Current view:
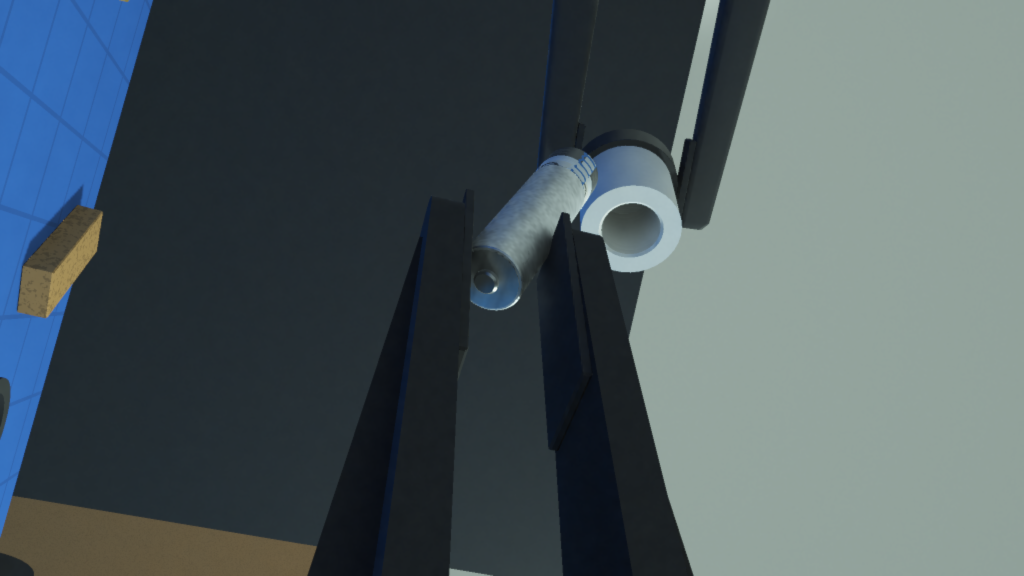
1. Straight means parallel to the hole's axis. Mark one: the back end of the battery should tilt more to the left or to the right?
right

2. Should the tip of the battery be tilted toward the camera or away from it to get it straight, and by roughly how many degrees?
Toward the camera, 7.6°

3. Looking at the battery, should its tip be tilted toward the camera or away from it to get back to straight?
toward

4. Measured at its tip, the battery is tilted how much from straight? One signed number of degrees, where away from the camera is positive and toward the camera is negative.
+7.6°

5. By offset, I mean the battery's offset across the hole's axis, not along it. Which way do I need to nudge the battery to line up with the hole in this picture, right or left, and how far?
Right, 10 mm

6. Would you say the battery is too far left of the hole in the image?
Yes

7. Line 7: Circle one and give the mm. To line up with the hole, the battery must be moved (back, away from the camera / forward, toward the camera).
Back, away from the camera, 18 mm
